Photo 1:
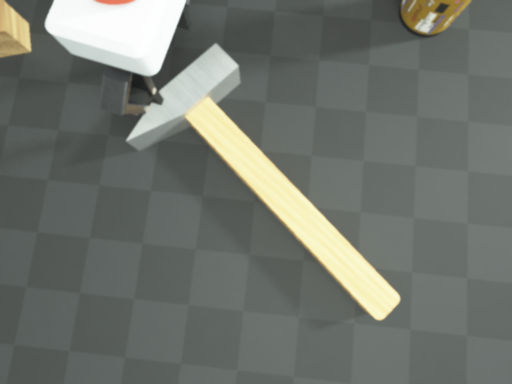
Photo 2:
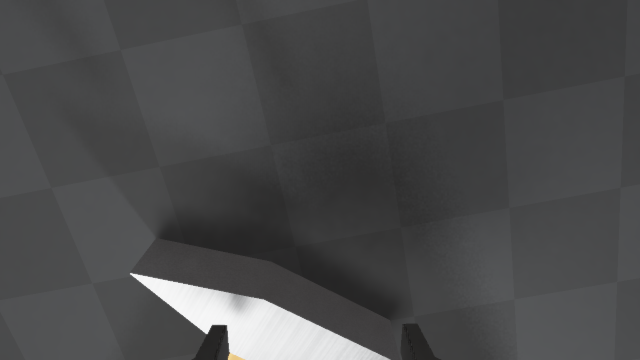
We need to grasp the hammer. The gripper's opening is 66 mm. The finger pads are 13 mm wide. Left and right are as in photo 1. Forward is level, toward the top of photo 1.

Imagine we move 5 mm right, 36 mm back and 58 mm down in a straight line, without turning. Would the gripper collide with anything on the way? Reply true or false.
true
